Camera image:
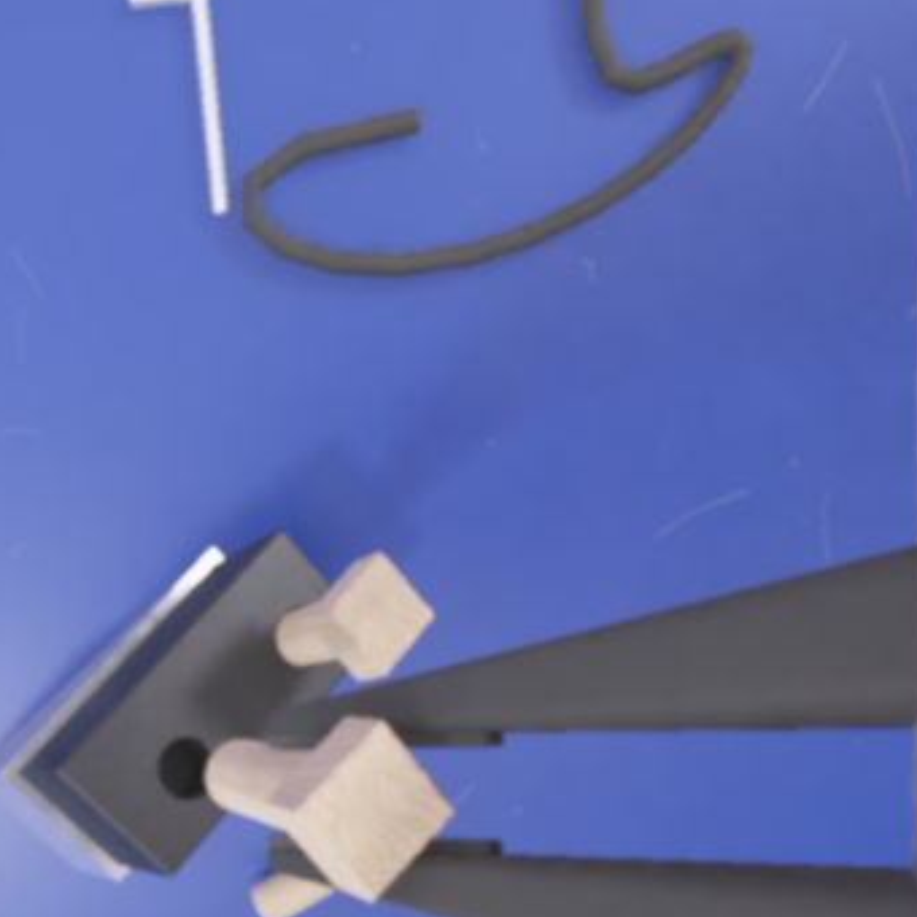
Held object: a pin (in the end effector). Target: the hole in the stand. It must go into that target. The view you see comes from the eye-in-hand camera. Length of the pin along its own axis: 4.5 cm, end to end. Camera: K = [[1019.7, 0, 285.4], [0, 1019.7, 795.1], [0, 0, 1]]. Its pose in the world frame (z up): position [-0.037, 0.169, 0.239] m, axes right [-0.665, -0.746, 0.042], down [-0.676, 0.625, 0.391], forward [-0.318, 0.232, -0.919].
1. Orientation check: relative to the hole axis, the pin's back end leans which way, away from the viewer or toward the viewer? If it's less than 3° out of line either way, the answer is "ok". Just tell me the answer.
ok
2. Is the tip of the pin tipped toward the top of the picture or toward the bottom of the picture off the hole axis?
Up
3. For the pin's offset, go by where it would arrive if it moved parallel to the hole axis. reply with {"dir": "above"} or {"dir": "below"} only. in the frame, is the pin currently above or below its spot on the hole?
{"dir": "below"}
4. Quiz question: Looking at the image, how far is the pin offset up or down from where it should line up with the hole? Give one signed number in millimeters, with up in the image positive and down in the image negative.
-1.5 mm
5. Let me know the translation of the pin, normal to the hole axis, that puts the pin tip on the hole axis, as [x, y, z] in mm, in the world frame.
[-2.3, -3.8, -2.3]
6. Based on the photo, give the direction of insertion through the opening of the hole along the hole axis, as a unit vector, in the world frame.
[0.00, 0.52, -0.85]
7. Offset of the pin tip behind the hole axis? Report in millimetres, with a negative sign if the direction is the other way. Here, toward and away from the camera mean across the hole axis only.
-4.8
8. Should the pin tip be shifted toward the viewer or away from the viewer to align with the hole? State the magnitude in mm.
Away, 4.8 mm
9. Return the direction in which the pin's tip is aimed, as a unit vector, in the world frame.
[0.06, 0.44, -0.90]
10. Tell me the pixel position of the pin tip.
(239, 775)
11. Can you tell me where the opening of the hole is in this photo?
(188, 768)
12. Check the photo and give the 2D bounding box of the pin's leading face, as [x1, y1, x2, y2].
[206, 739, 272, 810]
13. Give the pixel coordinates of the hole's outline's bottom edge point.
(190, 798)
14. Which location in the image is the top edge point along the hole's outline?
(187, 738)
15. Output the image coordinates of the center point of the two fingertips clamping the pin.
(277, 791)
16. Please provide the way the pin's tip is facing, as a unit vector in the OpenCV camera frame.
[-0.40, -0.12, 0.91]
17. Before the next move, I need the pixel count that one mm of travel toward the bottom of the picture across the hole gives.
5.3
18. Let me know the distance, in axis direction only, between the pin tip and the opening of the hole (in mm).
36.7 mm
